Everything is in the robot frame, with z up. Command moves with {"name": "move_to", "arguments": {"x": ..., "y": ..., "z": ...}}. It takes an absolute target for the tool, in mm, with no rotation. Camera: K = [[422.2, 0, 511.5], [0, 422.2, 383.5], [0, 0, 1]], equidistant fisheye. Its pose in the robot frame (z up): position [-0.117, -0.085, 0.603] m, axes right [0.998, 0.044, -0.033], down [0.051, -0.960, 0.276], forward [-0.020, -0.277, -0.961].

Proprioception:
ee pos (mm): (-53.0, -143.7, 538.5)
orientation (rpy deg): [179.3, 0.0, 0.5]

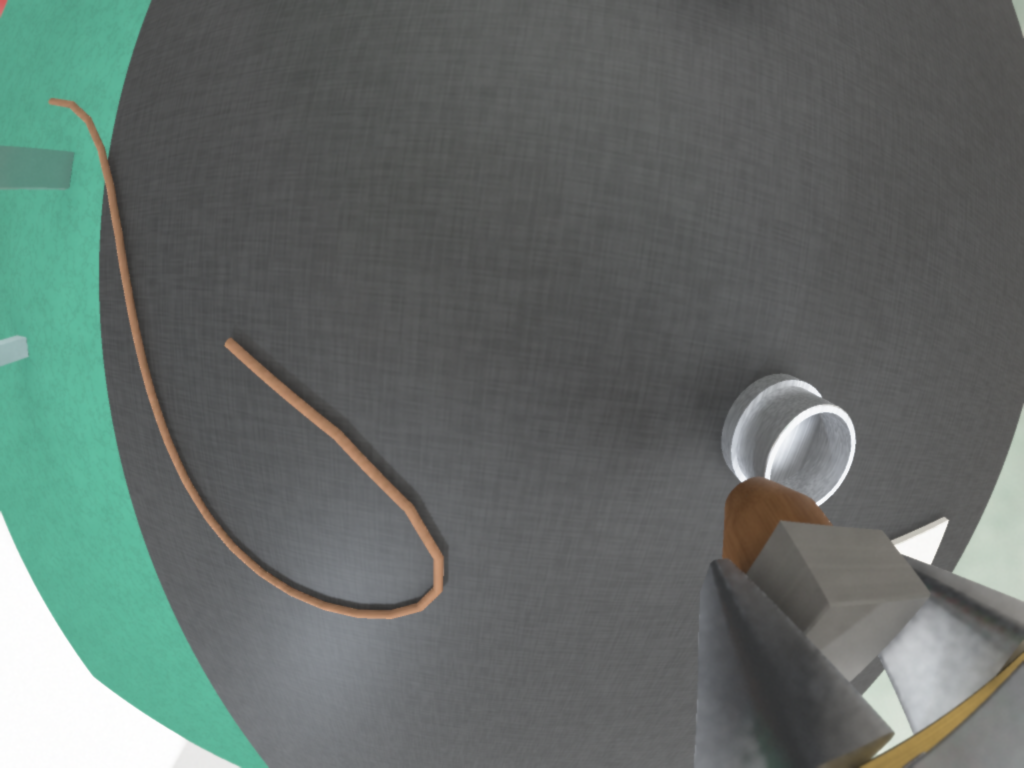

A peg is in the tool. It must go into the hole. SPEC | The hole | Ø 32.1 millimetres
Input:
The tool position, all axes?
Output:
(-53.0, -143.7, 538.5)
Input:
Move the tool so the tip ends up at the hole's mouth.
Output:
{"name": "move_to", "arguments": {"x": -31.0, "y": -133.7, "z": 536.0}}
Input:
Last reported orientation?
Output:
[179.3, 0.0, 0.5]
